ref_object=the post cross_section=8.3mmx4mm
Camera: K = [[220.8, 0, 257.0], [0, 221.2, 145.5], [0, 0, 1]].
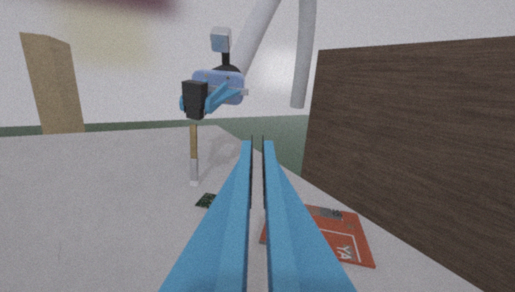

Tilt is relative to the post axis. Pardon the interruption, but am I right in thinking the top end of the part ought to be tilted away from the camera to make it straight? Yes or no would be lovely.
Yes

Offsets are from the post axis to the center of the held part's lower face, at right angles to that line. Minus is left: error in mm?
2.6 mm

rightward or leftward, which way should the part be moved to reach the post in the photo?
leftward

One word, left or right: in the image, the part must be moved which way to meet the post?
left
